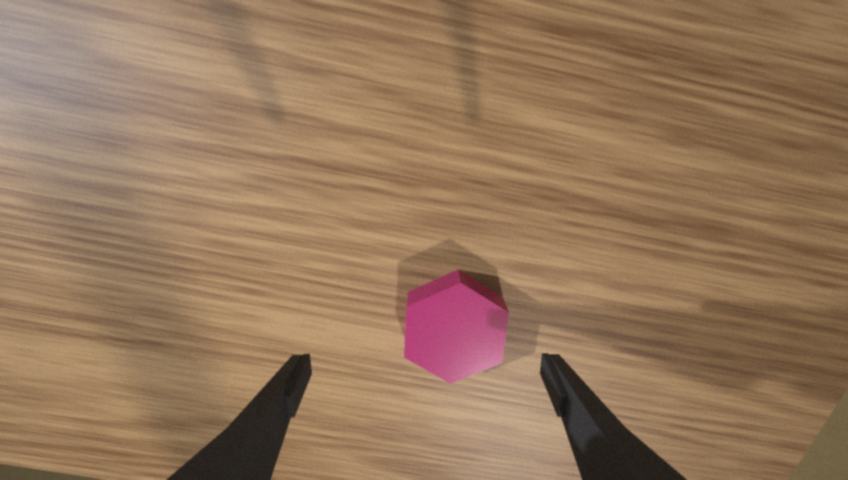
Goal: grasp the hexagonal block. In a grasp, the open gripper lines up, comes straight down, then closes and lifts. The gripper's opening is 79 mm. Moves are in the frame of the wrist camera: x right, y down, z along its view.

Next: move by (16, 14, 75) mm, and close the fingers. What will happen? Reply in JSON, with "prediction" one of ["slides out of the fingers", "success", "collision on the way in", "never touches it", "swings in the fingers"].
{"prediction": "success"}

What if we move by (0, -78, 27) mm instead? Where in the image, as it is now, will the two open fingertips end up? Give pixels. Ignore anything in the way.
(328, 153) and (522, 152)

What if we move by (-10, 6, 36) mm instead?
(311, 353) and (494, 353)

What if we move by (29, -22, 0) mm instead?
(396, 299) and (625, 298)

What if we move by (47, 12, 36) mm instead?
(443, 366) and (627, 366)

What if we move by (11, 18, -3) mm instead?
(341, 418) and (575, 418)

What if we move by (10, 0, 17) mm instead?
(350, 350) and (555, 350)

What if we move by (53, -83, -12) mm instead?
(469, 113) and (718, 112)
